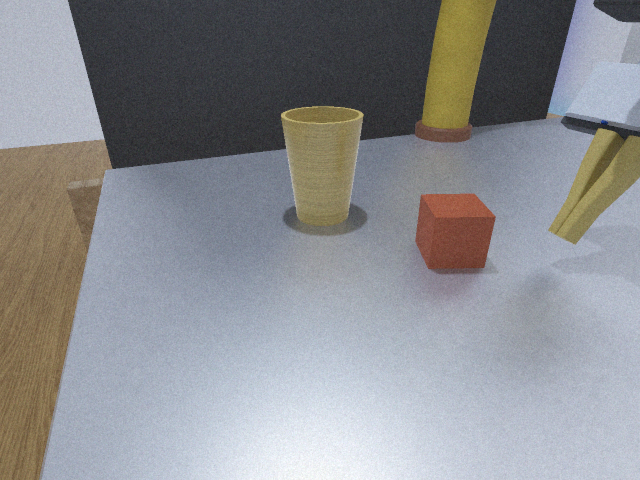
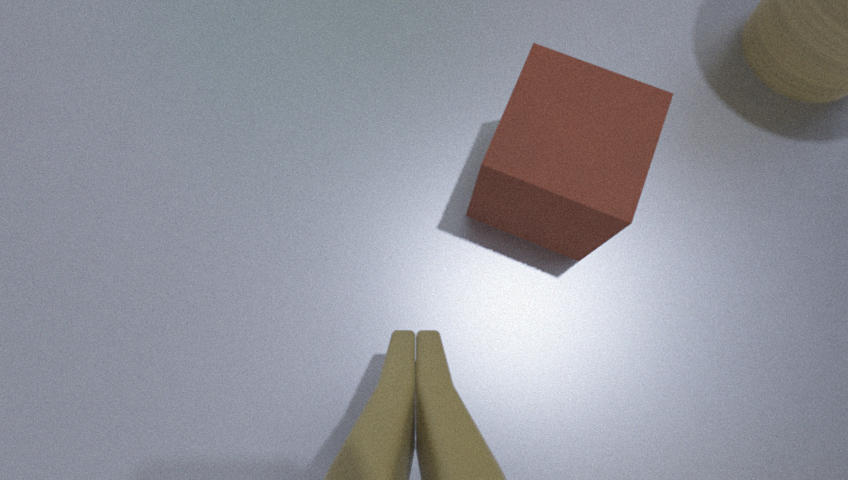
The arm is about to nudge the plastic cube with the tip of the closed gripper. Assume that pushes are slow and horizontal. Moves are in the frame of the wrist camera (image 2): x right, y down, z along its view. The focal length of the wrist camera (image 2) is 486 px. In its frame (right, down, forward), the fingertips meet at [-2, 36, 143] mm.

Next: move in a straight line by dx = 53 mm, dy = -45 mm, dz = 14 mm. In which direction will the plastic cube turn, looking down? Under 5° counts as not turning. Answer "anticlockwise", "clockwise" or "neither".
anticlockwise

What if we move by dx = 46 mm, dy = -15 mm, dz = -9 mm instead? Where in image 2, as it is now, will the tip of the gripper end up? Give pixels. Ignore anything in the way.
[581, 316]
